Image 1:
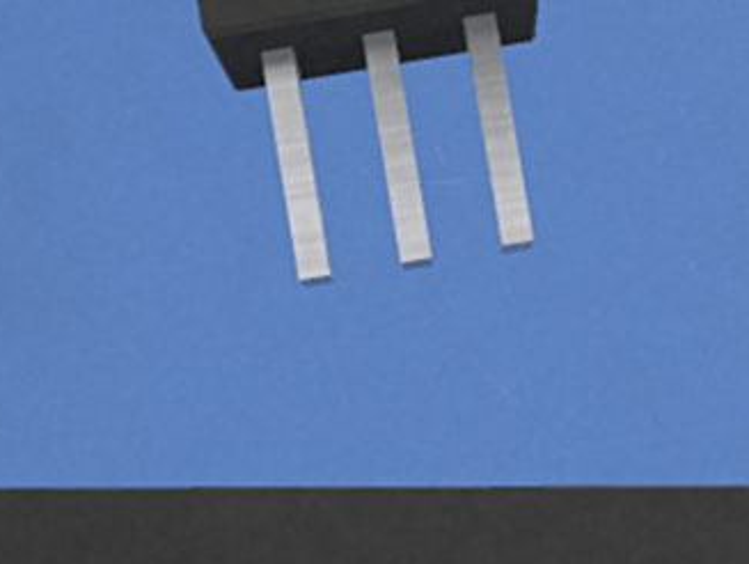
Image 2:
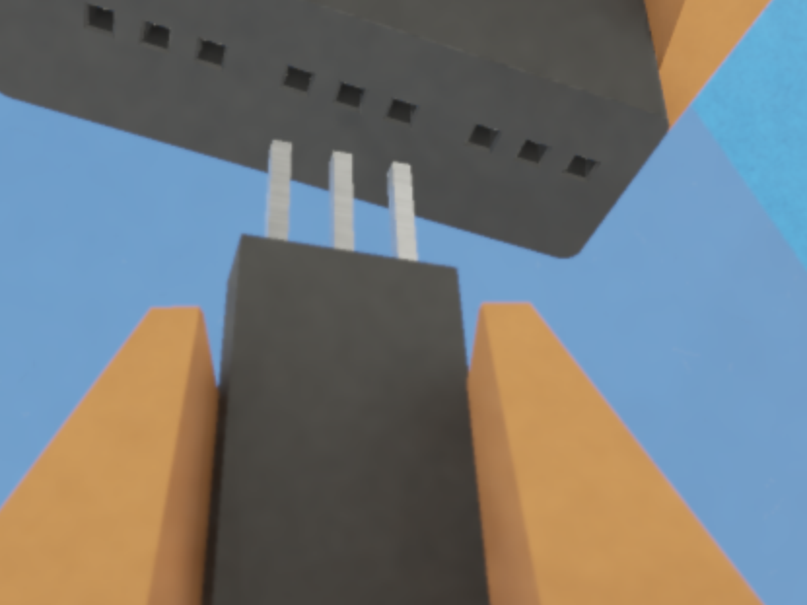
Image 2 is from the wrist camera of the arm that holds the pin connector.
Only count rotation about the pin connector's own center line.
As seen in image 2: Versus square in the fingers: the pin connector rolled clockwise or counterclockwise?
Clockwise
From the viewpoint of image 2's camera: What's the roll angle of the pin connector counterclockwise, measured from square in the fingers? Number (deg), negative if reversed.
-16
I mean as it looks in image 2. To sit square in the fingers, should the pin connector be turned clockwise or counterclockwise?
Counterclockwise
